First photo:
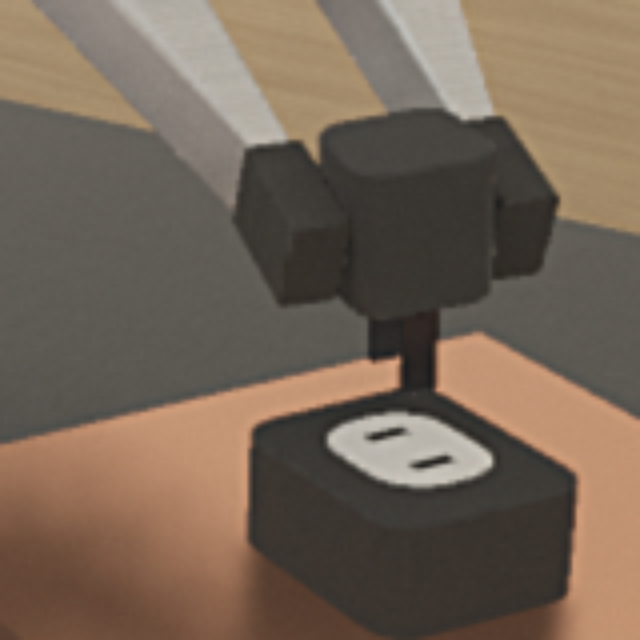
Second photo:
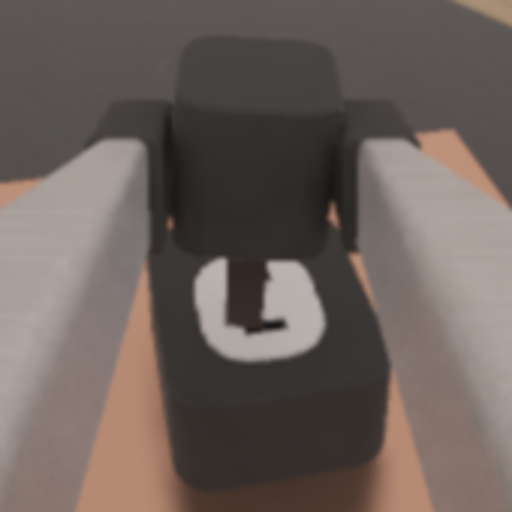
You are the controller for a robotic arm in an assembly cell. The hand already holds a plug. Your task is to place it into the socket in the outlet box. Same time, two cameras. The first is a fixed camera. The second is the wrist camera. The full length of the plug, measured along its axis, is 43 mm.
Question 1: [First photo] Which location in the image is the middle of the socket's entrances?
x=409, y=448
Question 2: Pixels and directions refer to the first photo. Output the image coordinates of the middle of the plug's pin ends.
x=402, y=375
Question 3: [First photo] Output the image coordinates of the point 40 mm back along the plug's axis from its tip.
x=405, y=158
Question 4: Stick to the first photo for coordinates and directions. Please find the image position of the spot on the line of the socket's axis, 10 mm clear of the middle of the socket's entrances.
x=412, y=393
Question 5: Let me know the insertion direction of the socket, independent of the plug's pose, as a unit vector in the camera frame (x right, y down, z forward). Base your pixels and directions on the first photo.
[0.07, 0.90, 0.42]
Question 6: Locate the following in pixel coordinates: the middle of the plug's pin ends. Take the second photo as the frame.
x=243, y=300
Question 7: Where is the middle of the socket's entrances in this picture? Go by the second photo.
x=257, y=301
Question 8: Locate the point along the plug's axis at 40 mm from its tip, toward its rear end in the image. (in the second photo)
x=257, y=90
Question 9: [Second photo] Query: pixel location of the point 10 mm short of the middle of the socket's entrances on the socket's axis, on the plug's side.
x=257, y=258
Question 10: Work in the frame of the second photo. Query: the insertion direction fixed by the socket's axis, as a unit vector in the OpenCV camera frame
[0.01, 0.88, 0.48]
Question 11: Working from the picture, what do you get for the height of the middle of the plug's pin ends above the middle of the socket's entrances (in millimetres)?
9 mm
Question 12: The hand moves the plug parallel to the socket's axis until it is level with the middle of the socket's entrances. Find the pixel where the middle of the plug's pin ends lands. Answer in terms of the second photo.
x=243, y=339
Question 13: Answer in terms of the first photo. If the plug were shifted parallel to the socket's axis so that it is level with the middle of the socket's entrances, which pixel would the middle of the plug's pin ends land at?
x=400, y=423
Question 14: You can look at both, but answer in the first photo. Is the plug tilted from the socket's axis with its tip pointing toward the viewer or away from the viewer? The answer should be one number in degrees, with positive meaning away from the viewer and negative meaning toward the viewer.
4
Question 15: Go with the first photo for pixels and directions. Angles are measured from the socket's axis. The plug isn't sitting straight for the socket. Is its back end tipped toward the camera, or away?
Toward
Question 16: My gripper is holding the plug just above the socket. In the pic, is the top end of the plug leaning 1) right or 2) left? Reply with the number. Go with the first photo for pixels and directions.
2
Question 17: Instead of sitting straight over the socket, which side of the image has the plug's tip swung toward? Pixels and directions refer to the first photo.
Right
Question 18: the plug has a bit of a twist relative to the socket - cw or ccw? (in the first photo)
cw
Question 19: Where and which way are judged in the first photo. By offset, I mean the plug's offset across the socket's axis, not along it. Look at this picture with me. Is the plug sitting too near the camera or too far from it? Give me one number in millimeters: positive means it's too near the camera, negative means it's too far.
-10 mm
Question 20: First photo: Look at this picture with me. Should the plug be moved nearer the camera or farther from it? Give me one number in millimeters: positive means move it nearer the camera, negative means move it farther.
+10 mm
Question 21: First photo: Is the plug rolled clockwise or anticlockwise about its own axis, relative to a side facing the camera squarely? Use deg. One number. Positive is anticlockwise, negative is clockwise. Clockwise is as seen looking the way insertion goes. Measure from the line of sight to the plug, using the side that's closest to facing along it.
24
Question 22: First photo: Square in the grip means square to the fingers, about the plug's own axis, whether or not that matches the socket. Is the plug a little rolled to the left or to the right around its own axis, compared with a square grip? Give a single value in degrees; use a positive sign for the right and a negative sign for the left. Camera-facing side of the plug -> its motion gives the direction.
0
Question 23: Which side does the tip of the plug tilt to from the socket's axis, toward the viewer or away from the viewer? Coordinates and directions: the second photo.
toward
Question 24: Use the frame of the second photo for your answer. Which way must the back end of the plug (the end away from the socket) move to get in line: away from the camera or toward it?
Toward it
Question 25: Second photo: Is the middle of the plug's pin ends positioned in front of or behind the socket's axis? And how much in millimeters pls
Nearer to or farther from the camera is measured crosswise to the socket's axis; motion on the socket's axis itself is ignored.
in front, 9 mm
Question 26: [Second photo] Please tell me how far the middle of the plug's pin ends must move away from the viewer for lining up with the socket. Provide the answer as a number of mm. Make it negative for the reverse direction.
9
